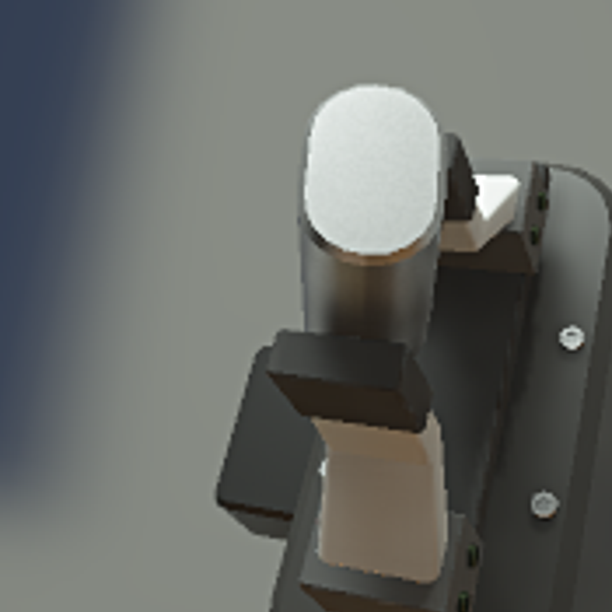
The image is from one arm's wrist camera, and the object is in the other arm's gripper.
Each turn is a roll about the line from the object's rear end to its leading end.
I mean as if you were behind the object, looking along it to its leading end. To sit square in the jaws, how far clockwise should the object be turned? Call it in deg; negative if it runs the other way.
-10
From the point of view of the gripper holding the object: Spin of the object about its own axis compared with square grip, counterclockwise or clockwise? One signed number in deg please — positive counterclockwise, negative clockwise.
-10
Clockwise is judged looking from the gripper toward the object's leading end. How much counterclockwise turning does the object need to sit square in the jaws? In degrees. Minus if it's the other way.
10
